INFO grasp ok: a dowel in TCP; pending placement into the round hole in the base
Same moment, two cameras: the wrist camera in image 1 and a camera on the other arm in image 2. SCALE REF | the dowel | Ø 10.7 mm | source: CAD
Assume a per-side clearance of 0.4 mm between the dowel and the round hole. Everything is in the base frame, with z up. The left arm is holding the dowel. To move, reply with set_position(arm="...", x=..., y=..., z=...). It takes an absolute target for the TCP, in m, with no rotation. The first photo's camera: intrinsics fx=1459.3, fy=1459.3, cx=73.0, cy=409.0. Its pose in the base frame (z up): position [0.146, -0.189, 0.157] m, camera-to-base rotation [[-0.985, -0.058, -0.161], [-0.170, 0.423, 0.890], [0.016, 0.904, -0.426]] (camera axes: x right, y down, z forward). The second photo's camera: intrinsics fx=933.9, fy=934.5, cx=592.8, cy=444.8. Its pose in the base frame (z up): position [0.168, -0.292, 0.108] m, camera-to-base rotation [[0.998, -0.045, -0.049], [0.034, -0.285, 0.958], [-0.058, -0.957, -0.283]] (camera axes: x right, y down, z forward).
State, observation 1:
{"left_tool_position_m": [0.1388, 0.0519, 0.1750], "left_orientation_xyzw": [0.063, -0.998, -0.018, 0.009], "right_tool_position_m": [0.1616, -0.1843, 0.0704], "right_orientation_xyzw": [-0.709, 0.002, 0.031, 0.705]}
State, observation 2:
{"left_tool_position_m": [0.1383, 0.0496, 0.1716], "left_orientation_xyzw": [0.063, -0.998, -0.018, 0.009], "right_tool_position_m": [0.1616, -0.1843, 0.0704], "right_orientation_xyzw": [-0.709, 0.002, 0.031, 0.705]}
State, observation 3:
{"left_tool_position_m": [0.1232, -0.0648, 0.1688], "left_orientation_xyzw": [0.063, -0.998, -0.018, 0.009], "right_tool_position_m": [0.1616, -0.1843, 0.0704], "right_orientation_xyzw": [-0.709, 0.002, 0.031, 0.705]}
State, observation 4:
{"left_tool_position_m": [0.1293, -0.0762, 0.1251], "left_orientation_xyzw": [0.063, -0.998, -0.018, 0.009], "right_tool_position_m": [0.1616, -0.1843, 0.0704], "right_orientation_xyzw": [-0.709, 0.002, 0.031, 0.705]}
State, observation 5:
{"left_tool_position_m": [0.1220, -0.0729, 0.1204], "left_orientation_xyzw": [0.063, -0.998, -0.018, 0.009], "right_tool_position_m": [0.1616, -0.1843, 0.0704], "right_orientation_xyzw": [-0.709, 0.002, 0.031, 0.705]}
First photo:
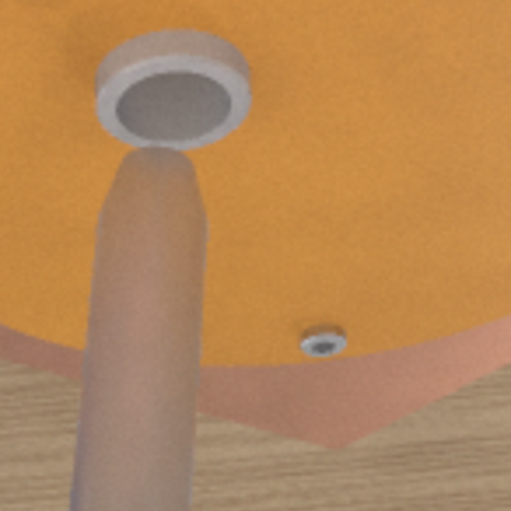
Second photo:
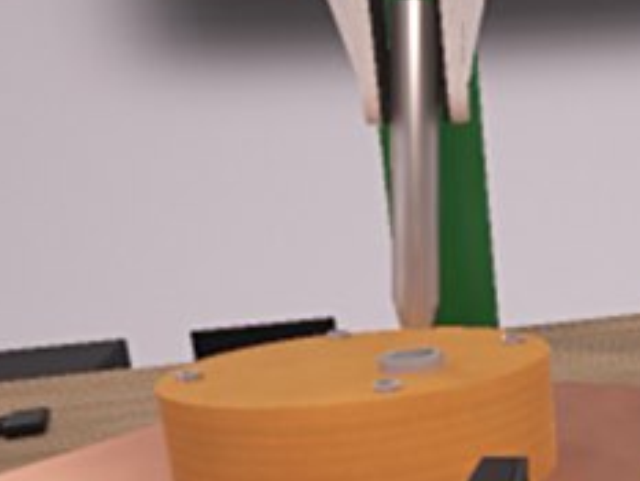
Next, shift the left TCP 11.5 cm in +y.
set_position(arm="left", x=0.1220, y=0.0421, z=0.1204)
